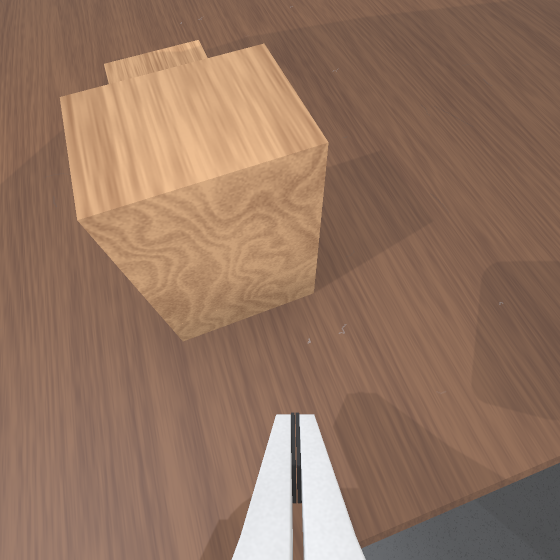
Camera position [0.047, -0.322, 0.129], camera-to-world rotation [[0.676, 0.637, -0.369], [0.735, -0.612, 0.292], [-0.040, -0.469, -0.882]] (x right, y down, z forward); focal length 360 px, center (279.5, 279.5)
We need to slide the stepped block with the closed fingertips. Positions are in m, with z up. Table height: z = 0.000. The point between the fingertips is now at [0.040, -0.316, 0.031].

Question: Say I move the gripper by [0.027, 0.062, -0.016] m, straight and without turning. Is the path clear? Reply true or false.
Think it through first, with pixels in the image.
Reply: Path of the gripper's tip: [295, 430] to [495, 359]
Height above the table: 0.031 m to 0.015 m
Nothing is in the way.
Answer: true

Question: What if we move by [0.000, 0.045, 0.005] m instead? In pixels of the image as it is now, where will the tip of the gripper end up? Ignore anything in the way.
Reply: [413, 308]

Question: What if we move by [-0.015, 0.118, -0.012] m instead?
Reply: [485, 183]

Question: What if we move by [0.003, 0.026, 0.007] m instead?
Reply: [379, 361]

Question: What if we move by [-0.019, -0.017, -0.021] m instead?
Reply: [214, 427]
